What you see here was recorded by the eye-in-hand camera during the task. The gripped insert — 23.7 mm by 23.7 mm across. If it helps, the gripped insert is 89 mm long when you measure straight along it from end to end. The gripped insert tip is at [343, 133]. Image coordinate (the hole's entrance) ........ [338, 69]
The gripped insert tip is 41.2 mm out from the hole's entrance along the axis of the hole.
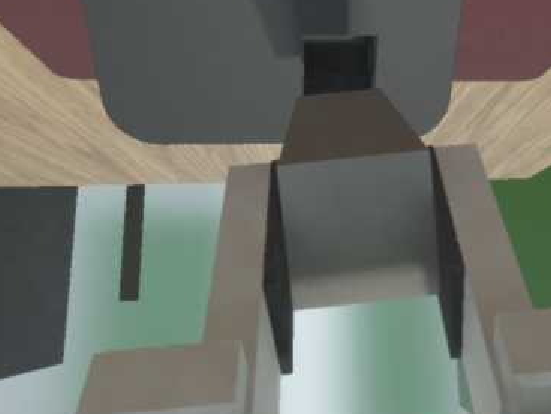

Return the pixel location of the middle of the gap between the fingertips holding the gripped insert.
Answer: [356, 196]

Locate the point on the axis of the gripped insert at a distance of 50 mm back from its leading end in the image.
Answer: [350, 173]

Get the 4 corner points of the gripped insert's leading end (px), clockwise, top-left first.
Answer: [297, 96], [380, 88], [387, 169], [306, 177]

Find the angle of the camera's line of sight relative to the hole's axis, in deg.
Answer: 29.3°

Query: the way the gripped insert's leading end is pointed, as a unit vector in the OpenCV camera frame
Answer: [-0.05, -0.14, 0.99]

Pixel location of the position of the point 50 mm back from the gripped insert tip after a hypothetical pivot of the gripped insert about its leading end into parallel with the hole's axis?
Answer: [353, 259]

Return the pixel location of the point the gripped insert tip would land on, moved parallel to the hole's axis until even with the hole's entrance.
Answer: [337, 64]

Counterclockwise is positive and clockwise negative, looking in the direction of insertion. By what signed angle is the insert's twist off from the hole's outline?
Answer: +5.9°

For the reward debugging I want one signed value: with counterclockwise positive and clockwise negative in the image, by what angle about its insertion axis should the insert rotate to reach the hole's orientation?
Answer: -5.9°

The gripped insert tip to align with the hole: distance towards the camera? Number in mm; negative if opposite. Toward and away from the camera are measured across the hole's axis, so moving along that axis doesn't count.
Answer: -2.0

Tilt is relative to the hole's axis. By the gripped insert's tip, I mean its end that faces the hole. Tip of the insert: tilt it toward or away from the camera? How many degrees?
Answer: Toward, 24.7°

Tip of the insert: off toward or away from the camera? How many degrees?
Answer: Away, 24.7°
